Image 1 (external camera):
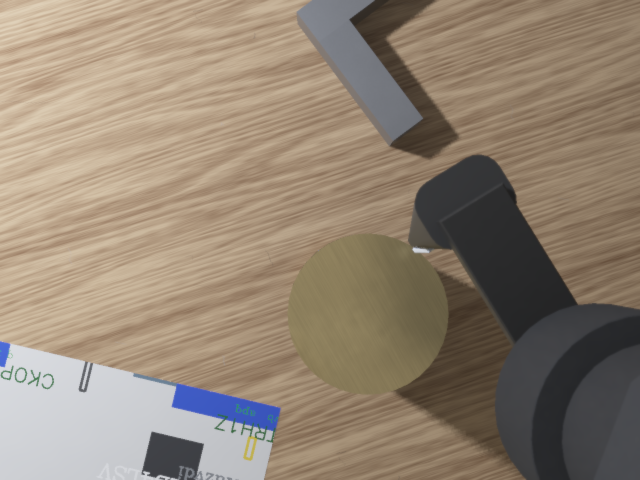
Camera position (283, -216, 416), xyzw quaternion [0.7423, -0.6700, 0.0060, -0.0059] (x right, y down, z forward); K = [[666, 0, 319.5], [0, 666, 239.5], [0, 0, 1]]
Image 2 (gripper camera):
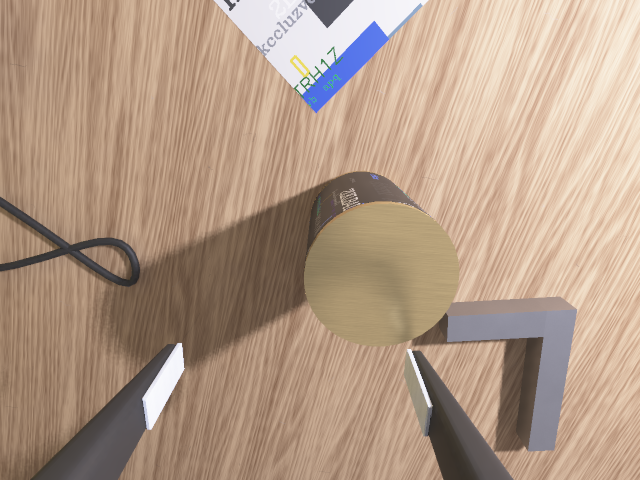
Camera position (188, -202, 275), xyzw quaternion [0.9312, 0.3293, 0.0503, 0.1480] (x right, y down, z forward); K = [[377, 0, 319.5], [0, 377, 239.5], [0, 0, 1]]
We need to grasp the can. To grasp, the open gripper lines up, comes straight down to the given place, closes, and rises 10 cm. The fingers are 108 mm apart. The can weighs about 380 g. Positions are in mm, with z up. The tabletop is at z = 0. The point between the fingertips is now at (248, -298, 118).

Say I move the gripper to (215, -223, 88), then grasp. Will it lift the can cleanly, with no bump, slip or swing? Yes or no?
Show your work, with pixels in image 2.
Open fingertips: (229, 183) and (446, 189)
Their height above the table: 88 mm
Way in: clear.
The fingers overlap it by 22 mm from their tips.
They only catch its edge, so the first finger pushes it aside.
Answer: No

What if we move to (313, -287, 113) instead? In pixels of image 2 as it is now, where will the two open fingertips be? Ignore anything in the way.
(302, 402) and (507, 407)

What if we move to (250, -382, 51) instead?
(154, 378) and (306, 382)
